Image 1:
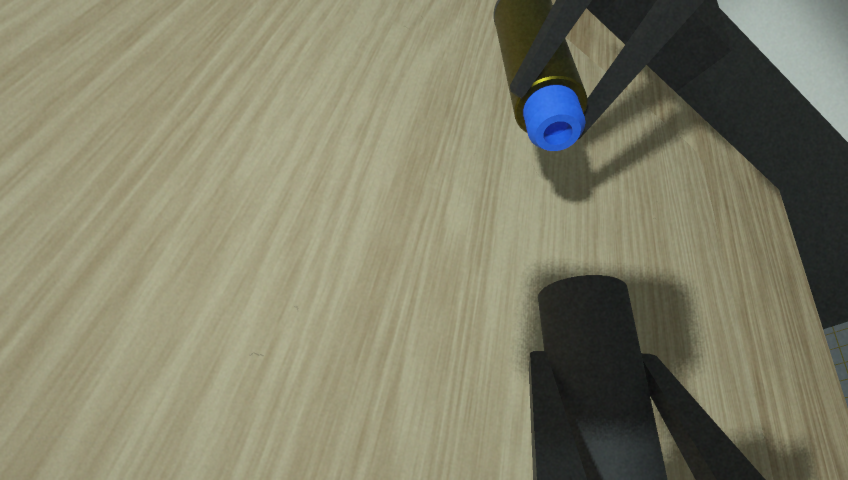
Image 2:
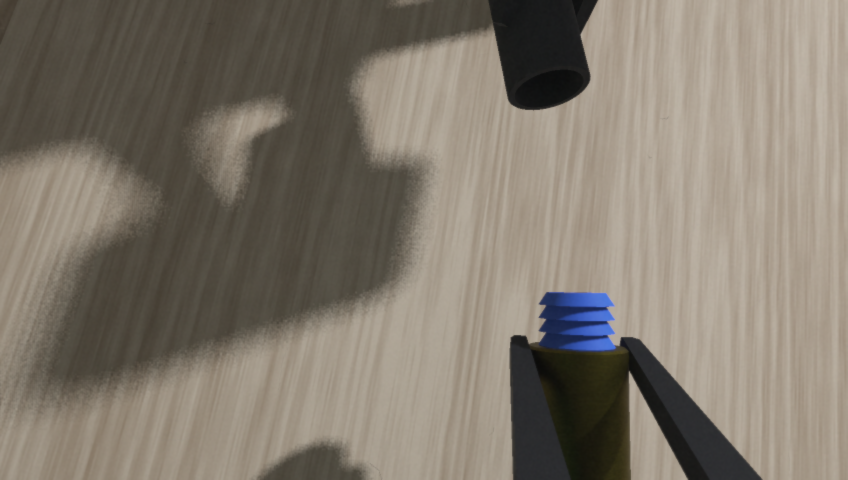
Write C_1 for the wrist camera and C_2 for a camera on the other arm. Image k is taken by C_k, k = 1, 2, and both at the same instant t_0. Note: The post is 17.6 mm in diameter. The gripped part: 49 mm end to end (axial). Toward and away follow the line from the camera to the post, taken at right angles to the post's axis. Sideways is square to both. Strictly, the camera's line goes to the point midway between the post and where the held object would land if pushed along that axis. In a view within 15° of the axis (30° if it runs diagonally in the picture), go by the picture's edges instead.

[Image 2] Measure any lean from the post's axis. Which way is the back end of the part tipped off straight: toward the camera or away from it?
The back end is tipped away from the camera.
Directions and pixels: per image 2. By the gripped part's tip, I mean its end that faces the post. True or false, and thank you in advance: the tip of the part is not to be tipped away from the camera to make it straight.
False
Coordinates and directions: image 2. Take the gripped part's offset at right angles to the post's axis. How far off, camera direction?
7 mm too far from the camera.
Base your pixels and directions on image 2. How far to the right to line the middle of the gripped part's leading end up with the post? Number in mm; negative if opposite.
6
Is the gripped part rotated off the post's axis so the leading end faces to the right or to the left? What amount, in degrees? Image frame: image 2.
Right, 11 degrees
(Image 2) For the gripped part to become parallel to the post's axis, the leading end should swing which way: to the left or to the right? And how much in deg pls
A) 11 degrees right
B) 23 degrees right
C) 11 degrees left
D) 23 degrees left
C
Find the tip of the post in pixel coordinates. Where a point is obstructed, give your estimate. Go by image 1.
(557, 133)
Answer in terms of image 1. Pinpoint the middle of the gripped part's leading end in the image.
(581, 292)
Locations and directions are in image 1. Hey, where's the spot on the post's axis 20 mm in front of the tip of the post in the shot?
(570, 177)
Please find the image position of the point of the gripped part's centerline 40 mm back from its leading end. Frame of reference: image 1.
(609, 464)
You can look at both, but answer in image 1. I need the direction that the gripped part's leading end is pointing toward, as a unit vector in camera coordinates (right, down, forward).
[-0.01, -0.88, 0.47]
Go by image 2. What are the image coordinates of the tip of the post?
(575, 292)
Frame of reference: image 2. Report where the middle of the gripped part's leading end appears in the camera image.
(548, 89)
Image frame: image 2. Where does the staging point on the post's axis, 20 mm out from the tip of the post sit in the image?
(574, 209)
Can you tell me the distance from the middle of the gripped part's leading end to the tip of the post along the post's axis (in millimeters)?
53 mm
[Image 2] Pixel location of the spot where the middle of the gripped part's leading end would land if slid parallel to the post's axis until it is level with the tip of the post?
(549, 291)
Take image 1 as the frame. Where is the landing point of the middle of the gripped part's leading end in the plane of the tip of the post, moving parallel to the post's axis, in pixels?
(546, 156)
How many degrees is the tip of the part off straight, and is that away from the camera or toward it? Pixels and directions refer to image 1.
13°, toward the camera
